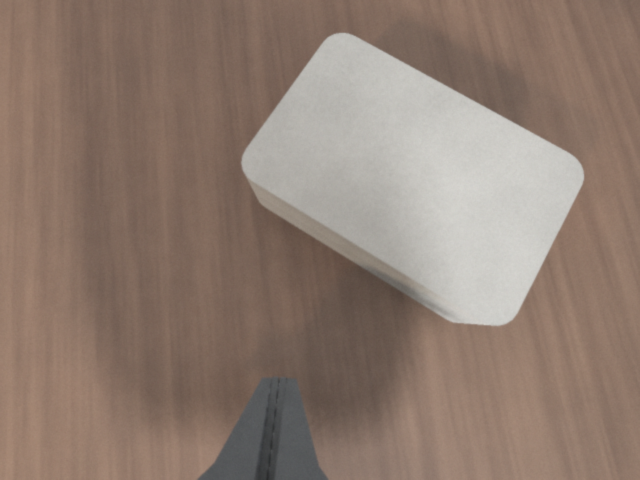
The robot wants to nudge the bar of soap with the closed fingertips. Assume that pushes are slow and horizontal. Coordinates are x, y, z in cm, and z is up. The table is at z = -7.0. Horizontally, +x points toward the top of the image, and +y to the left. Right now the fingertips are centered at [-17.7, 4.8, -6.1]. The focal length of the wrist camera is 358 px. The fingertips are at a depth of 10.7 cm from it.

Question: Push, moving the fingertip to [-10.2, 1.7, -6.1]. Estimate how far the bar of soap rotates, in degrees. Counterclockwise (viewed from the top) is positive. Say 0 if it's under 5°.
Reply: -25

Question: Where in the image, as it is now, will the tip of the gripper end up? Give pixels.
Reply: [377, 157]

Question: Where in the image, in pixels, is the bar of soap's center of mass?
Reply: [402, 182]

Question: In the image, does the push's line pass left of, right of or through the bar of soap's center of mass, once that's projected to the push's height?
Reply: Left of it

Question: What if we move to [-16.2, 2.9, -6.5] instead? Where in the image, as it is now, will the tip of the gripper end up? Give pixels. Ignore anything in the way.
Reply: [342, 336]
